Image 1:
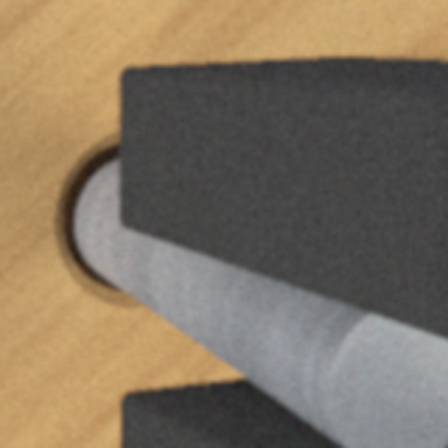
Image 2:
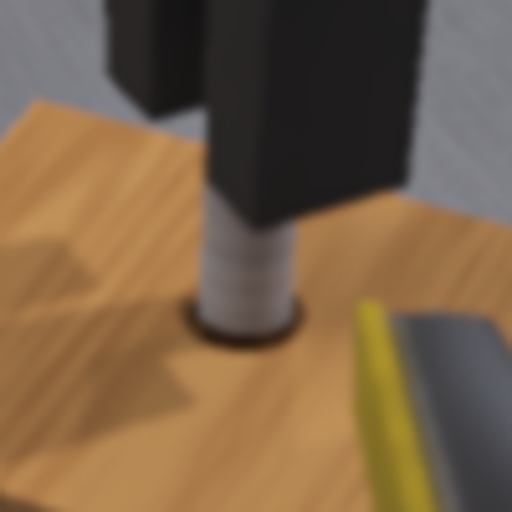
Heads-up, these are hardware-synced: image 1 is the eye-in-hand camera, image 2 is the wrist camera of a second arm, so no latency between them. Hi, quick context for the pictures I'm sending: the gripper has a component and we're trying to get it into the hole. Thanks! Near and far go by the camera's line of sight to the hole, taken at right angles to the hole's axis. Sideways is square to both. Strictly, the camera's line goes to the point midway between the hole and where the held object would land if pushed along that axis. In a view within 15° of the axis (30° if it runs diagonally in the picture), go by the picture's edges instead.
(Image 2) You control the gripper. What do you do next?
Swing the component's rear end 5° towards the camera, pivoting on its leading end. Then push it straight in.
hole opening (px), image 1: (137, 217)
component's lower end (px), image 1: (136, 219)
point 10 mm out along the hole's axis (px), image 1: (203, 240)
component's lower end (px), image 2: (245, 307)
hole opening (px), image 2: (242, 313)
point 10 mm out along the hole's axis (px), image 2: (245, 221)
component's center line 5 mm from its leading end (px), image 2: (247, 259)
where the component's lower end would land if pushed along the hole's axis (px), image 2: (244, 312)
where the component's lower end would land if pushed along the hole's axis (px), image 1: (133, 217)
